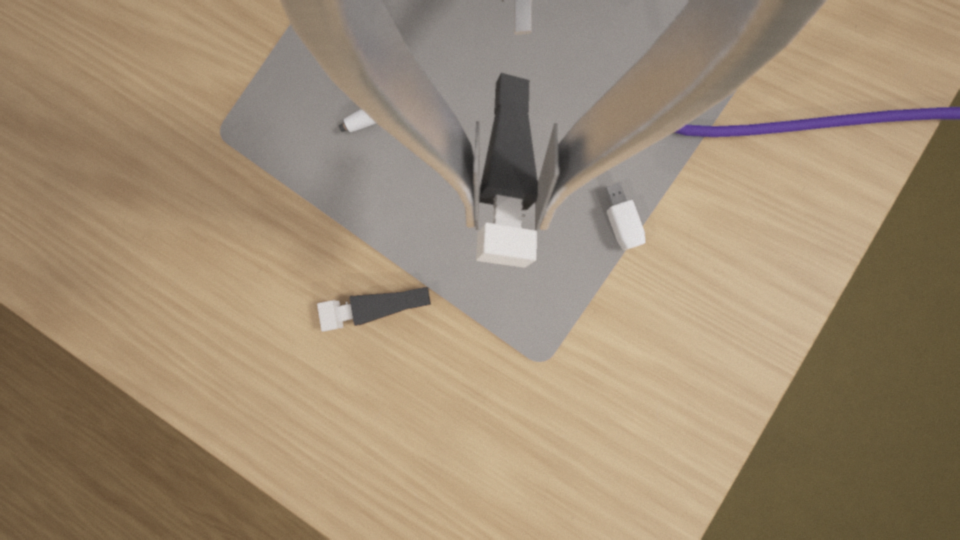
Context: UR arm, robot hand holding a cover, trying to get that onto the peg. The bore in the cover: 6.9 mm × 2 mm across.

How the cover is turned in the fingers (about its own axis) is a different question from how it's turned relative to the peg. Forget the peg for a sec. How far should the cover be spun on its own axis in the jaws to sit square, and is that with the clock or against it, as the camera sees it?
17 degrees against the clock

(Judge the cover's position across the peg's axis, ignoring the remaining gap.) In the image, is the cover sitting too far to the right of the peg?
No

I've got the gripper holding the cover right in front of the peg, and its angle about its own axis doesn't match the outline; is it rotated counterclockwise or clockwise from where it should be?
It's rotated 24° clockwise from where it should be.

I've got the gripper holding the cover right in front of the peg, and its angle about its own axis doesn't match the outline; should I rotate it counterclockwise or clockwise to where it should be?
Rotate it 24° counterclockwise.
